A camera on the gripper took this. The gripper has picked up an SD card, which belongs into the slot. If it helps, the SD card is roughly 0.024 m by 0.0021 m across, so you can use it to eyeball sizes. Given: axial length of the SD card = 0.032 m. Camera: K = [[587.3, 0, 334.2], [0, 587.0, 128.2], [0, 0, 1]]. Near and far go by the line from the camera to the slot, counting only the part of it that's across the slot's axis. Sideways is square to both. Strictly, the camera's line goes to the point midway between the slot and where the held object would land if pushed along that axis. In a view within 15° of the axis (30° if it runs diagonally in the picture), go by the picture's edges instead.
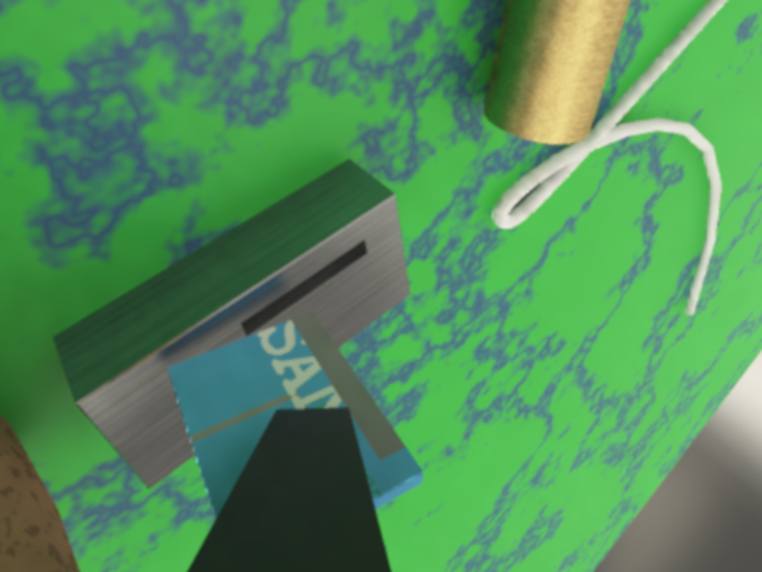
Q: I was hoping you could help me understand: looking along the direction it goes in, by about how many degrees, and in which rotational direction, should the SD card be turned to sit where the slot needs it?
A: 13° counterclockwise

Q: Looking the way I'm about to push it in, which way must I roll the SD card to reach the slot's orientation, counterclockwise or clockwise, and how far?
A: Counterclockwise, 13°.

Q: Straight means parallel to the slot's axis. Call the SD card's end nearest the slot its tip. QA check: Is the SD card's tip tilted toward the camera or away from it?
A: The tip is tilted 8° away from the camera.

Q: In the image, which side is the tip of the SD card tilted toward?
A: Right

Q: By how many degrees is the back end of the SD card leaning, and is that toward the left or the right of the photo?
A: 5°, toward the left.

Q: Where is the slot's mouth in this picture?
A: [307, 286]

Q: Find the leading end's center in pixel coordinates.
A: [243, 342]

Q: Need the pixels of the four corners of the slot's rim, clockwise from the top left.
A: [240, 323], [364, 239], [367, 253], [246, 336]

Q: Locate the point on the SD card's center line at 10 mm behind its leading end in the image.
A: [266, 387]

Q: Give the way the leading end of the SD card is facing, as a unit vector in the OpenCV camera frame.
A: [-0.46, -0.36, 0.81]

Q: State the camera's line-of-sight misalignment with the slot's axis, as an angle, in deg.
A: 53

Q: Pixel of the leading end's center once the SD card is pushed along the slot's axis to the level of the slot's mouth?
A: [235, 330]
